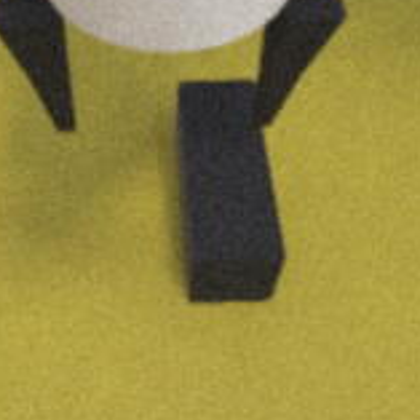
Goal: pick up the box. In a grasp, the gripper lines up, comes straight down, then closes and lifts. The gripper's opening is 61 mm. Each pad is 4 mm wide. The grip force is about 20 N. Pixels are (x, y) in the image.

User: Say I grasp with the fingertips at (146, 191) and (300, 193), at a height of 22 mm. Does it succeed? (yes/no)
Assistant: yes
